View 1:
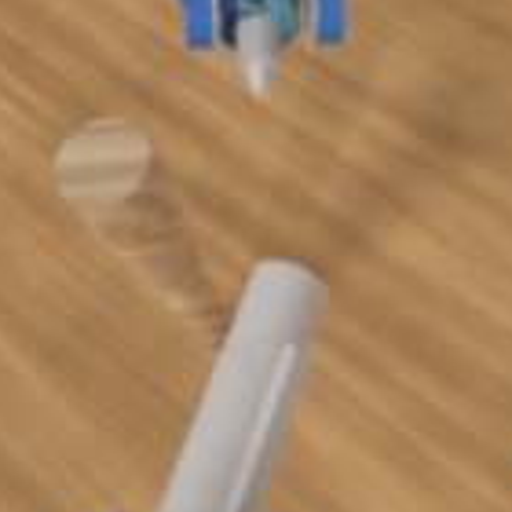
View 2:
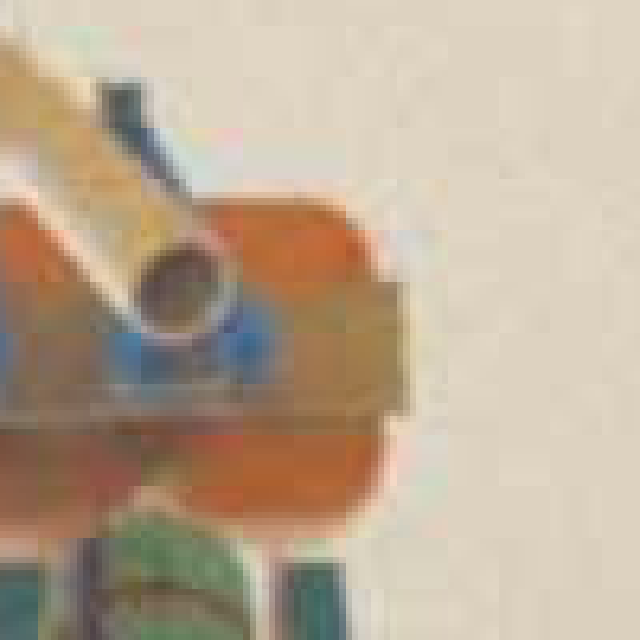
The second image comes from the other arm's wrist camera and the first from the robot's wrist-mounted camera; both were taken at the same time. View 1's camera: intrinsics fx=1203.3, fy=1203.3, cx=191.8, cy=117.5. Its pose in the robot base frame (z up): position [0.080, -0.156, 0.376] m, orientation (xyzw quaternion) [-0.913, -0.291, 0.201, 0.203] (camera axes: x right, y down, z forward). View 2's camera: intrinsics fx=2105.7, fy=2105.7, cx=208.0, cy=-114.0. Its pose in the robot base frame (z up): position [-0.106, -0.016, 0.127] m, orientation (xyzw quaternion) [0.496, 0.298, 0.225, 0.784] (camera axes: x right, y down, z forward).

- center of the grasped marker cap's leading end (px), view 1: [291, 281]
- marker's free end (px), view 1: [260, 94]
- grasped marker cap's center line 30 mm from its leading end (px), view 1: [215, 482]
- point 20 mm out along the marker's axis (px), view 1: [263, 207]
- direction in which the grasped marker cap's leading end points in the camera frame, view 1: [0.36, -0.77, 0.53]
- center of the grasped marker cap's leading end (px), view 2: [180, 288]
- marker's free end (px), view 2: [148, 498]
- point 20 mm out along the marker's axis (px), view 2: [142, 370]
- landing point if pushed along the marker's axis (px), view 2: [196, 468]
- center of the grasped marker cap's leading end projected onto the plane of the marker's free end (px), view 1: [283, 103]
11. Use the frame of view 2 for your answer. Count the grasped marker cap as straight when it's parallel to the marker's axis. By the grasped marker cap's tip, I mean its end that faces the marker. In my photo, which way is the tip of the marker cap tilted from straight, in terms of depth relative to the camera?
Away from the camera
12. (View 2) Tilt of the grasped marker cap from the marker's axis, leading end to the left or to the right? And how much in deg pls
right, 20.4 degrees
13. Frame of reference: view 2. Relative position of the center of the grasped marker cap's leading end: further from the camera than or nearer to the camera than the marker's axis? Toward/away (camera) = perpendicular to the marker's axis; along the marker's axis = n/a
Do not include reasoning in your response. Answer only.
nearer
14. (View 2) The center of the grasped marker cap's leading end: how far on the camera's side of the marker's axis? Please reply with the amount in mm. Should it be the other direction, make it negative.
2.1
